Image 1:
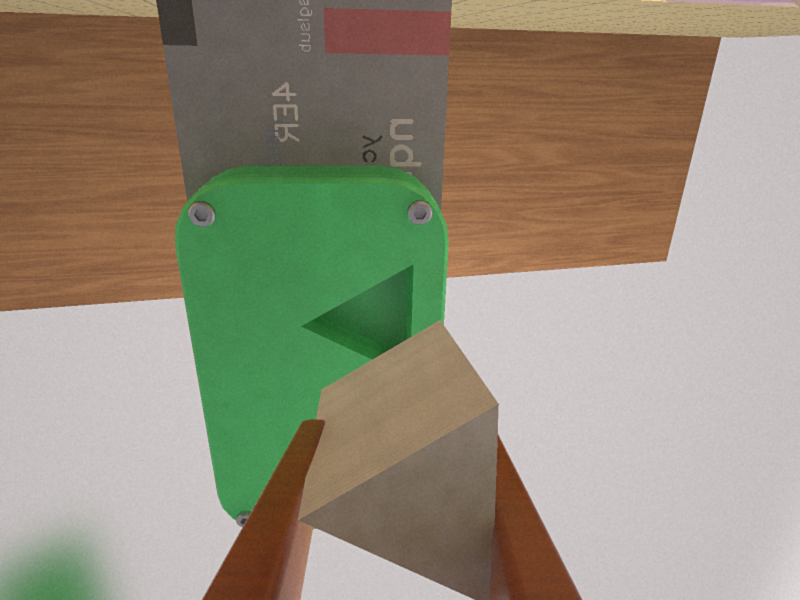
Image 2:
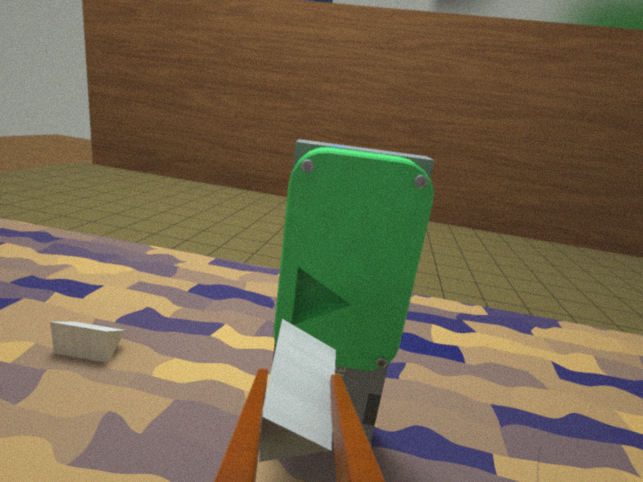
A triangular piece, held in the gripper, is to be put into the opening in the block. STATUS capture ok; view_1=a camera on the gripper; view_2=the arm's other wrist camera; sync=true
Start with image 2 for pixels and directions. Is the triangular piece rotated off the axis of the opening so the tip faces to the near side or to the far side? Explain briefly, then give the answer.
If it were straight, the triangular piece would be seen about 34° from end-on
It's seen about 48° from end-on
Its rear end leans 48 - 34 = 14° to the far side, so its tip points to the near side
Final answer: Near side
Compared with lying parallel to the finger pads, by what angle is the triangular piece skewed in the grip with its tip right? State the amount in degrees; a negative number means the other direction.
+5
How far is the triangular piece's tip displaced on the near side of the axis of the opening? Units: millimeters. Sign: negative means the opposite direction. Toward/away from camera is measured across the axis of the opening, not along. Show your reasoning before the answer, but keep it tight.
Image 2: tip at (298,344), opening at (313,299)
Image 1: tip at (400,387), opening at (375,324)
Let g be the gap along the axis, d the offset away from image 2's camera, and s the offset to the right in image 2
s ≈ -2.3 mm
In image 2 it looks 13.6 mm out along the axis: 0.46 g + 0.89 d + 0.02 s = 13.6
In image 1 it looks 9.1 mm out along the axis: 0.46 g - 0.88 d - 0.1 s = 9.1
Solving: g = 24.4 mm, d = 2.7 mm
Final answer: -2.7
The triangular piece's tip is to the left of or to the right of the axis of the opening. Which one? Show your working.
Tip at (298,344), opening at (313,299)
Gap along the axis ≈ 24.4 mm
Pushed straight in, it lands at (305,305)
Its miss has a component of 6.5 px left
Scale that way ≈ 2.84 px/mm
Offset = 6.5 / 2.84 = 2.3 mm
Final answer: Left
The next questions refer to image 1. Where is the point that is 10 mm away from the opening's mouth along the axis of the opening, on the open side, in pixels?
(378,352)
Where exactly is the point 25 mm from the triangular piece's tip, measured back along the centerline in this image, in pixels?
(423,482)
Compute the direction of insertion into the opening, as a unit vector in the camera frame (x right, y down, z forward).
[-0.09, -0.42, 0.90]
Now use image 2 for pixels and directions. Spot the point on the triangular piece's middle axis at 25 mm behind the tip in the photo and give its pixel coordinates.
(286,424)
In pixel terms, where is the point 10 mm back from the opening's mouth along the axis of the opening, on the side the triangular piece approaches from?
(311,313)
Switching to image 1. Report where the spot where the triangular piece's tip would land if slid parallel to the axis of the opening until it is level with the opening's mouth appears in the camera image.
(388,310)
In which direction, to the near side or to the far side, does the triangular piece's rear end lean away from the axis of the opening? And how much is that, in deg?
Near side, 14°
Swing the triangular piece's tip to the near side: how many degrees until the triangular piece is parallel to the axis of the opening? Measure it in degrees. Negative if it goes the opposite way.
+14
